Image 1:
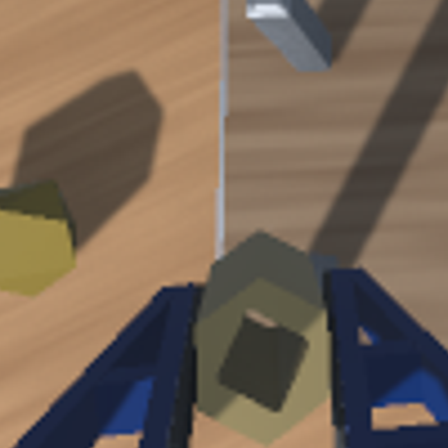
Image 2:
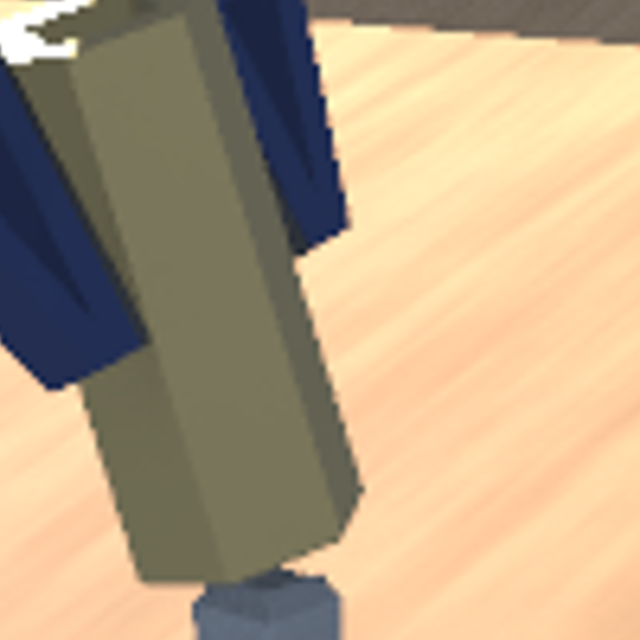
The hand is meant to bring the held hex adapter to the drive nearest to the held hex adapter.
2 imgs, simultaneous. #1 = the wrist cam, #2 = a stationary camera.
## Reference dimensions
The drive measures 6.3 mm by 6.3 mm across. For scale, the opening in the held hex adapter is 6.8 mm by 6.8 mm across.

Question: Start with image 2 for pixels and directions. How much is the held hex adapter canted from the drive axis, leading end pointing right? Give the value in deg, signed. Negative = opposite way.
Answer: 16
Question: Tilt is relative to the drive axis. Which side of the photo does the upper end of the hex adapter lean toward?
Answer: The left.
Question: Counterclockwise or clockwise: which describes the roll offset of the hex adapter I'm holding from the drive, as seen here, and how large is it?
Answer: Clockwise, 28°.
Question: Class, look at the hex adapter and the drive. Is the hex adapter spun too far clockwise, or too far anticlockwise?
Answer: clockwise
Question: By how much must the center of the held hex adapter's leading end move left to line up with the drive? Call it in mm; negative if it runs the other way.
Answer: -0.8
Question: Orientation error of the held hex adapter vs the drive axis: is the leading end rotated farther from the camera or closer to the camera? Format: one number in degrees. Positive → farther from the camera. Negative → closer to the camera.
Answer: 2
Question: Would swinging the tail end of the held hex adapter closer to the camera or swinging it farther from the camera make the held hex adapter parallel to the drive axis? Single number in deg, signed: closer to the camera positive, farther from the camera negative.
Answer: -2
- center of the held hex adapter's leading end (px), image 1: (262, 289)
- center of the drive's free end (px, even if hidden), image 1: (266, 278)
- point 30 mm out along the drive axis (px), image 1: (205, 280)
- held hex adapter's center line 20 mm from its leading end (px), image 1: (262, 328)
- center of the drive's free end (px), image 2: (267, 577)
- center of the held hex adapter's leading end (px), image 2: (253, 540)
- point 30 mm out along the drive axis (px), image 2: (263, 70)
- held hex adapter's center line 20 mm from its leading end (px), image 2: (155, 221)
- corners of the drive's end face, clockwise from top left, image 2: (203, 579), (265, 558), (331, 575), (270, 597)
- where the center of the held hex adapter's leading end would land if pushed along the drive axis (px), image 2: (254, 572)
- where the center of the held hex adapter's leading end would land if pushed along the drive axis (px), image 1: (265, 289)
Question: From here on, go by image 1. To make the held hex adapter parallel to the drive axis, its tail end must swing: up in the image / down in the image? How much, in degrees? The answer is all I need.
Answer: 10 degrees up
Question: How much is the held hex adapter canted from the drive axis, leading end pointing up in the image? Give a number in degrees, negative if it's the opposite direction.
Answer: 10
